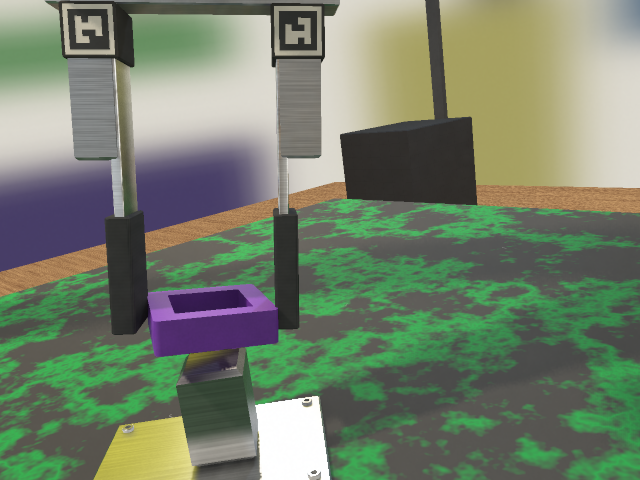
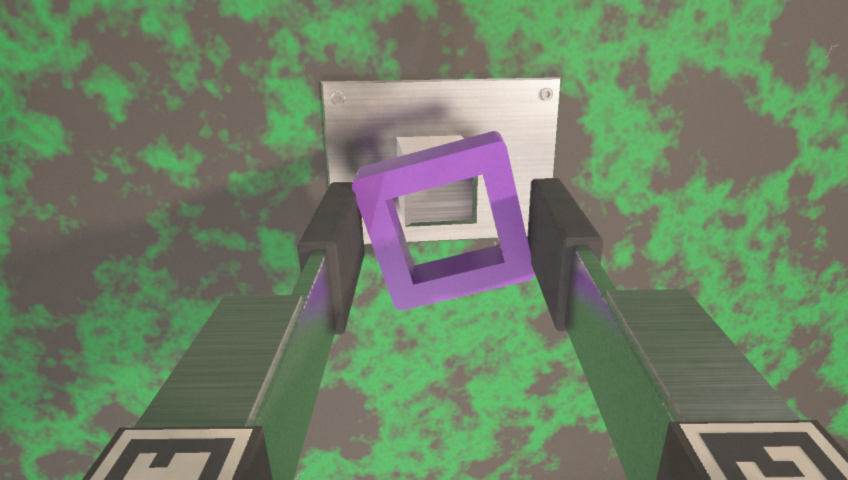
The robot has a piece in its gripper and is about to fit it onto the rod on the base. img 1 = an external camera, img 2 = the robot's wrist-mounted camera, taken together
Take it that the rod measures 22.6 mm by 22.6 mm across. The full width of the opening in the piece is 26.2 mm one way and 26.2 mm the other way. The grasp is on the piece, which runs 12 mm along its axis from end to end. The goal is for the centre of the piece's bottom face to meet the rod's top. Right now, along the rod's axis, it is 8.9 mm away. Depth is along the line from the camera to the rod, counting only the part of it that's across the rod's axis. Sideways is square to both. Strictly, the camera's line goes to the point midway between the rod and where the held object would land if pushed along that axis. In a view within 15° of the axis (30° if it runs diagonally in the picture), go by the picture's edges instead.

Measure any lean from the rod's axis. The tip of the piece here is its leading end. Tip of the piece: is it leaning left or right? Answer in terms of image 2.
Right.
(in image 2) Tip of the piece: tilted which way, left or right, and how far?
8° to the right
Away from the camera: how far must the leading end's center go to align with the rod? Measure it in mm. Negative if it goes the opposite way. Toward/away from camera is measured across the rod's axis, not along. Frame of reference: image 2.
-4.0
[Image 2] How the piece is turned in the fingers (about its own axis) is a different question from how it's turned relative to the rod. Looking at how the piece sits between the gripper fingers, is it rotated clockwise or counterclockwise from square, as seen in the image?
Counterclockwise
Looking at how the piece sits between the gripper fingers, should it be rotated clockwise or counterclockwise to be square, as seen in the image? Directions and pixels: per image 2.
Clockwise
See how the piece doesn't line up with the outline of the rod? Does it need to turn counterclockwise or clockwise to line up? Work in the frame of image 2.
clockwise
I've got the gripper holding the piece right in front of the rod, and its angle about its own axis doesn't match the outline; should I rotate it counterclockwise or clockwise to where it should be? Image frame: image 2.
Rotate it 15° clockwise.
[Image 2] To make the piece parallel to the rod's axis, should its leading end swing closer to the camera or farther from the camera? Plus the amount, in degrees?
farther, 1°
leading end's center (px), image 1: (210, 332)
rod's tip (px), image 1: (211, 360)
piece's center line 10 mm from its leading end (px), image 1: (208, 305)
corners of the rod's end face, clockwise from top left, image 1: (189, 353), (239, 346), (236, 368), (181, 376)
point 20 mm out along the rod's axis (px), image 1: (202, 307)
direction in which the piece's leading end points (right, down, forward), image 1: [0.01, 0.99, 0.15]
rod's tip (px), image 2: (442, 191)
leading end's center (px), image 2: (445, 215)
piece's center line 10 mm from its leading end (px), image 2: (446, 229)
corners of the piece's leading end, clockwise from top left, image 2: (355, 168), (499, 128), (528, 259), (398, 291)
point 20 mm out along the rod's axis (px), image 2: (452, 211)
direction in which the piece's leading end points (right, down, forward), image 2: [0.01, -0.41, 0.91]
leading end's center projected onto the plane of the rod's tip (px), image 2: (441, 206)
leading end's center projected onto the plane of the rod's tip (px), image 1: (214, 355)
